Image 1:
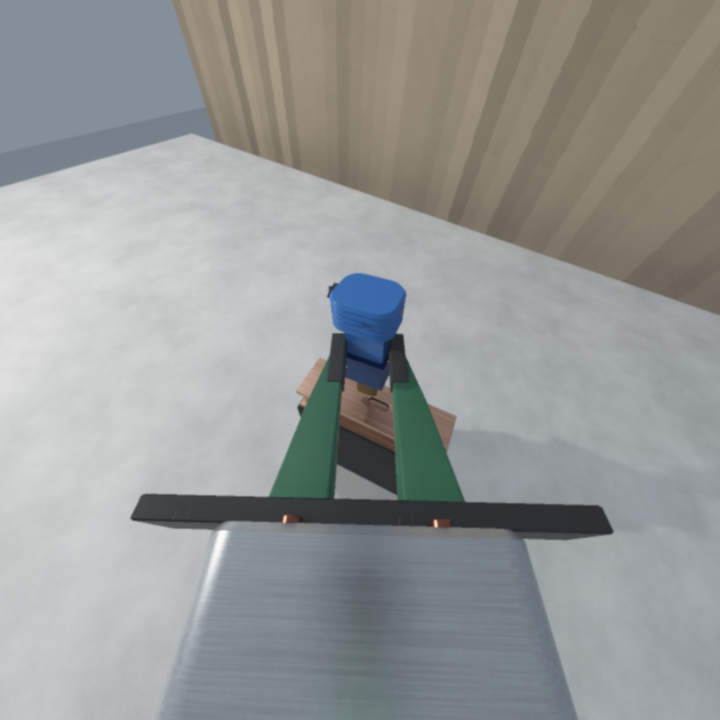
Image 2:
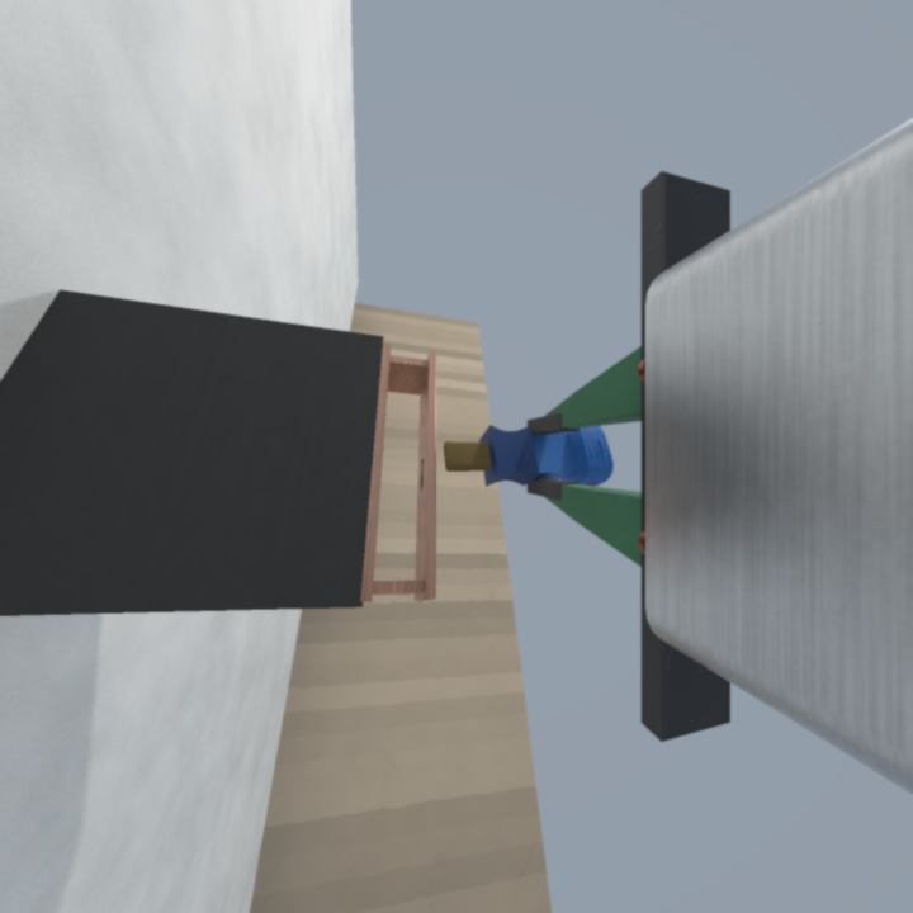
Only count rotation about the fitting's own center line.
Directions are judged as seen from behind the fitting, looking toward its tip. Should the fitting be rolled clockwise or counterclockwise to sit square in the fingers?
Counterclockwise

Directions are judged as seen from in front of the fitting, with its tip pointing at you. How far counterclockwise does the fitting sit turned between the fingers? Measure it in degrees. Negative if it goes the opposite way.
+23

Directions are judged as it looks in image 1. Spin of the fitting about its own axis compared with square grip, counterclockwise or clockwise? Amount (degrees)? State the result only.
23 deg clockwise

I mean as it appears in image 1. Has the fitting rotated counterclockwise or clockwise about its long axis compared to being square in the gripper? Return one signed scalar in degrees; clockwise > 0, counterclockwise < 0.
+23
